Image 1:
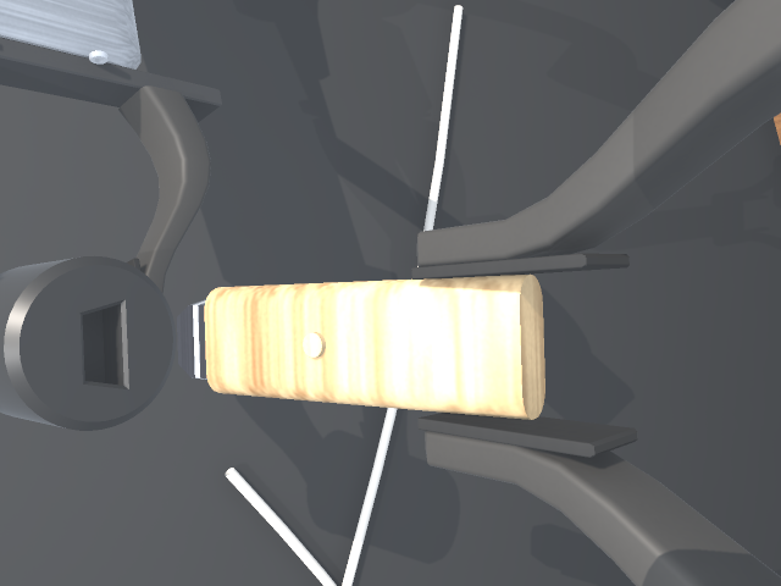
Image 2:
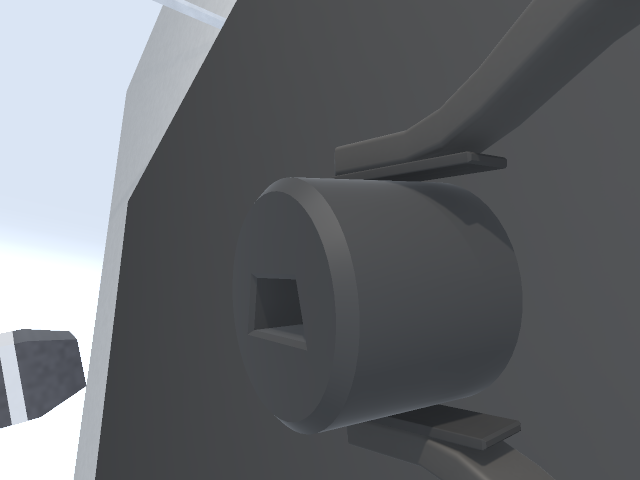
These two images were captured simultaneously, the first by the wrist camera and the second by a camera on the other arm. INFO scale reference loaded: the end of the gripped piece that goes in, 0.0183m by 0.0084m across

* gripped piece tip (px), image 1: (188, 339)
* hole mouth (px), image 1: (105, 346)
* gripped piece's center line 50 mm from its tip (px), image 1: (389, 343)
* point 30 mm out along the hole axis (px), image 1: (175, 348)
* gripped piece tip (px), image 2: (76, 356)
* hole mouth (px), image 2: (272, 307)
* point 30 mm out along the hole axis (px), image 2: (68, 328)
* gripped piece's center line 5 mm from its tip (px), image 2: (34, 366)
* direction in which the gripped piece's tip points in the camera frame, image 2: [0.85, -0.15, 0.50]
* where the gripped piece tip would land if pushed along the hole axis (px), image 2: (278, 330)
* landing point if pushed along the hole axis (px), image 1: (119, 338)
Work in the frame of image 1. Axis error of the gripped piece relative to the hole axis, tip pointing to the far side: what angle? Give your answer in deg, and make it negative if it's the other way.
-7
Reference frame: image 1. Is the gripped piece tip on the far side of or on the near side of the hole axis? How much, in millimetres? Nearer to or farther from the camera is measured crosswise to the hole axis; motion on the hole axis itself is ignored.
far side, 3 mm
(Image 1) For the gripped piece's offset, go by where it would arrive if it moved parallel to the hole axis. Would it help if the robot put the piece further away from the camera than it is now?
No
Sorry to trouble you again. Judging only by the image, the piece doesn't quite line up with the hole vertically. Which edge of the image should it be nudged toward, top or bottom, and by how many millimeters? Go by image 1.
Bottom, 2 mm
